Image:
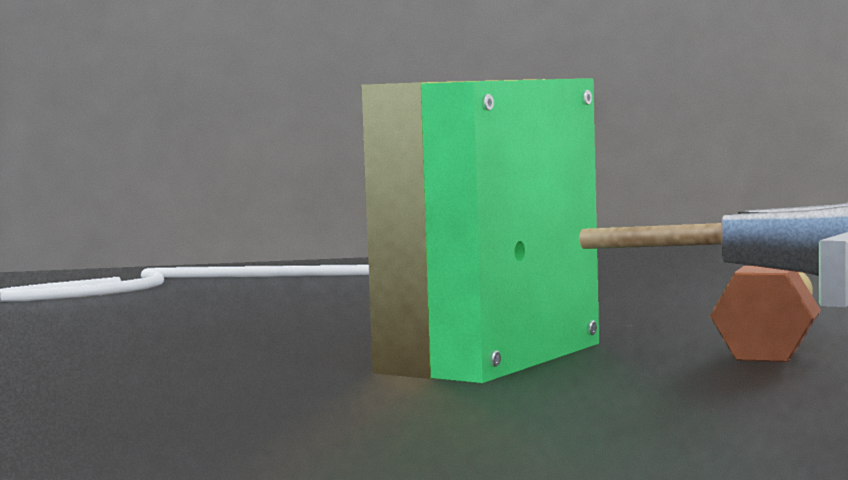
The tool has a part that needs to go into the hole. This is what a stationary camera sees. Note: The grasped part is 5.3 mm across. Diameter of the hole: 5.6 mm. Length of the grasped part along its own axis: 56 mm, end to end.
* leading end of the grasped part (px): (583, 239)
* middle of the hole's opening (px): (519, 251)
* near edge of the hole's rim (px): (514, 250)
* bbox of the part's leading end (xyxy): [579, 228, 587, 249]
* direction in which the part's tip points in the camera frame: [-0.86, 0.03, 0.50]
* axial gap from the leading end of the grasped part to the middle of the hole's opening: 20 mm
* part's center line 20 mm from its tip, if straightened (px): (653, 241)
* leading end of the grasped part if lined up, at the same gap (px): (584, 253)
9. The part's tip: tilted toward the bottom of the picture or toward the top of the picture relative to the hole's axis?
down
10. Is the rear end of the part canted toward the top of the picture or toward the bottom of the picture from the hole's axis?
up
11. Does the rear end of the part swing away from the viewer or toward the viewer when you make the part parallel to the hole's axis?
toward
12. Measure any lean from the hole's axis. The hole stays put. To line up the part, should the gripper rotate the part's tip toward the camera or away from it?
Rotate the tip 4° away from the camera.
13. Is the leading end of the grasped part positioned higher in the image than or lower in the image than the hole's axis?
higher
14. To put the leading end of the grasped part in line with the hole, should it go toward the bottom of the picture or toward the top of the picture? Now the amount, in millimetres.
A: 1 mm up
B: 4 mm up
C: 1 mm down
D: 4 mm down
D
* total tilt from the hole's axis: 5 degrees
